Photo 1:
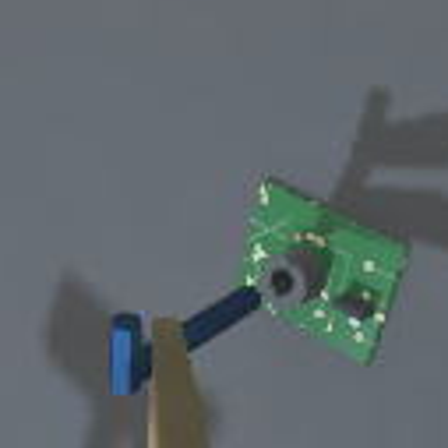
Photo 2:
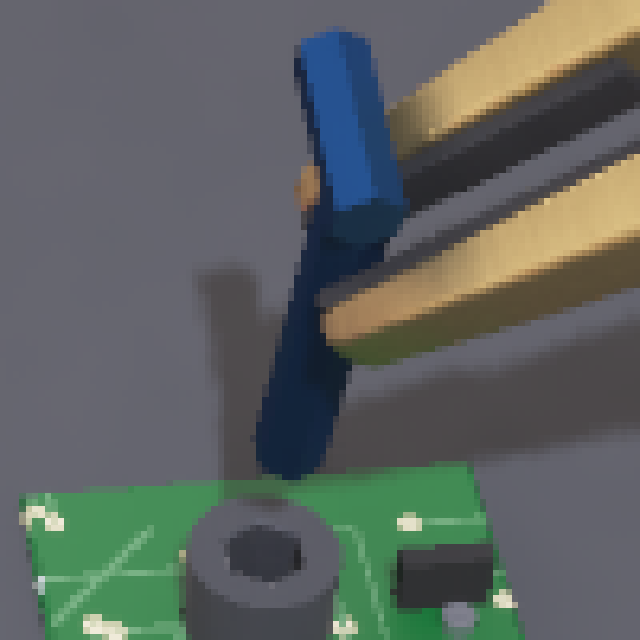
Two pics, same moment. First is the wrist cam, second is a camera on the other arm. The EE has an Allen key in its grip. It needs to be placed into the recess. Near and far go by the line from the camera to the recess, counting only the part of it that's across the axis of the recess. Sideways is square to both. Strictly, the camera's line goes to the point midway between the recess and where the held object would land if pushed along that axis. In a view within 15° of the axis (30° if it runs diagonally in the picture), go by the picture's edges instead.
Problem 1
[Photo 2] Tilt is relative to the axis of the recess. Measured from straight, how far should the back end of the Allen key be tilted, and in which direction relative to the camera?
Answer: 12°, away from the camera

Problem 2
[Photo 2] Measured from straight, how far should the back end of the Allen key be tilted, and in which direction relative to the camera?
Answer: 12°, away from the camera

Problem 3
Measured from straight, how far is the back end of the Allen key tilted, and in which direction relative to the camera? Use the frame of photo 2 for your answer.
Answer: 12°, toward the camera

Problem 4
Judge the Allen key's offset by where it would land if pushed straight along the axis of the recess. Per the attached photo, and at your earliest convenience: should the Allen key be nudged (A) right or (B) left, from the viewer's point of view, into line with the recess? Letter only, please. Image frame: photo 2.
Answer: B

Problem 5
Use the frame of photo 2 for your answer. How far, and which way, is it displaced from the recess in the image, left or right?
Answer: 1 mm right

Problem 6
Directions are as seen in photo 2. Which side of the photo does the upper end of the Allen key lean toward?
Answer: The right.

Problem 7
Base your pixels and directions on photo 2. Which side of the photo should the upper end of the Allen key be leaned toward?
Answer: The left.
